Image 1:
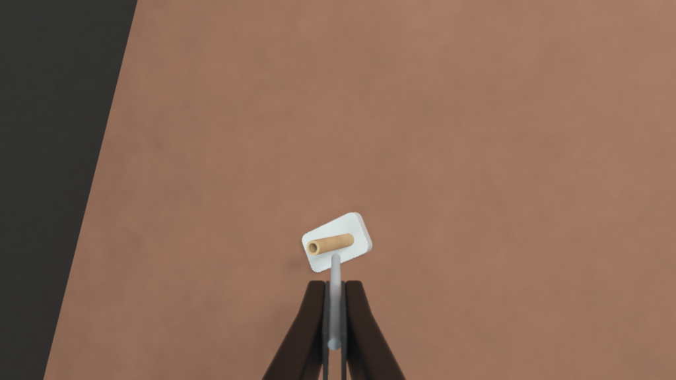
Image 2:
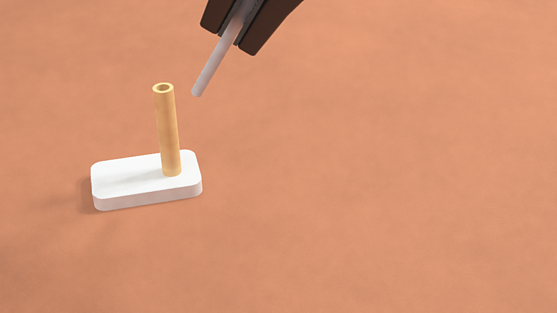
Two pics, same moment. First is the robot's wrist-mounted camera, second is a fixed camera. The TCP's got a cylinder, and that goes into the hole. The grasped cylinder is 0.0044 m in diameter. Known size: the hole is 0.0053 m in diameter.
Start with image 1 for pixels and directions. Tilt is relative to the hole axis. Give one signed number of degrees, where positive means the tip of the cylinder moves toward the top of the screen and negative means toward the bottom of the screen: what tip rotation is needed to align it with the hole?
-21.1

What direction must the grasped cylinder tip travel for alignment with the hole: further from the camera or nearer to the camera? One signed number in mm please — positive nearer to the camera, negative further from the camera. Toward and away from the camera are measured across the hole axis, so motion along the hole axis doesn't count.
-13.0

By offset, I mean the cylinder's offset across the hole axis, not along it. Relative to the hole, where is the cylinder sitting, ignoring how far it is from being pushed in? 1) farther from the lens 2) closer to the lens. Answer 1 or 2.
2

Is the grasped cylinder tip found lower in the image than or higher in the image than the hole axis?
lower

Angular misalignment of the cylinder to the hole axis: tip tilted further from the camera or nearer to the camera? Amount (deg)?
further, 24.5°

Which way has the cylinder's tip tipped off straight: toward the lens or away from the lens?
Away from the lens, by 24.5°.
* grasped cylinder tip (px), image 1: [335, 257]
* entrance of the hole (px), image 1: [312, 247]
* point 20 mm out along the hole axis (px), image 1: [290, 253]
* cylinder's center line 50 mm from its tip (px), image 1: [335, 310]
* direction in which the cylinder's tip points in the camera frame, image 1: [0.00, -0.23, 0.97]
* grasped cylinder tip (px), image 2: [196, 92]
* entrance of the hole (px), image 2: [162, 87]
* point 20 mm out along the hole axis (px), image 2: [157, 41]
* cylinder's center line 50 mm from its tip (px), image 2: [246, 5]
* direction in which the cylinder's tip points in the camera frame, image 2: [-0.41, 0.53, 0.74]
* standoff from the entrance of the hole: 1.3 mm
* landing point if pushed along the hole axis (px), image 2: [196, 95]
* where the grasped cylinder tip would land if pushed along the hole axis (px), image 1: [337, 257]

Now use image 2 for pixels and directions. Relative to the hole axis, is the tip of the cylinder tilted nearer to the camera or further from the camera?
further

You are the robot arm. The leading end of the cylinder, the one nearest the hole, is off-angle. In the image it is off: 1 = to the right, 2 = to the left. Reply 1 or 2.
2

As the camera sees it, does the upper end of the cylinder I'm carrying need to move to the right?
No
